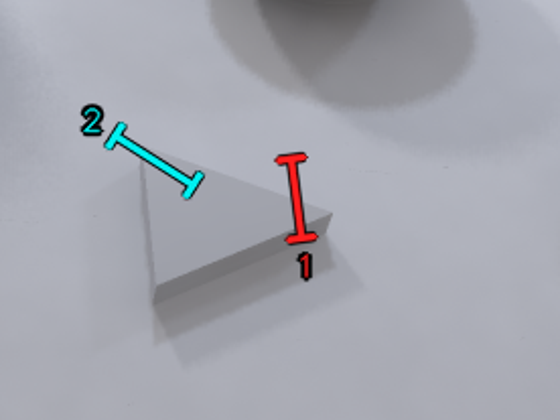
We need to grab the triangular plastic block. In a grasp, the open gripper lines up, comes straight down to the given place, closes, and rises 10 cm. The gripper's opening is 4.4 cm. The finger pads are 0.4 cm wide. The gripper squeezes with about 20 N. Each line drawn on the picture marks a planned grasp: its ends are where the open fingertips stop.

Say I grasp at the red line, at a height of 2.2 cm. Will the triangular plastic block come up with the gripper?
No
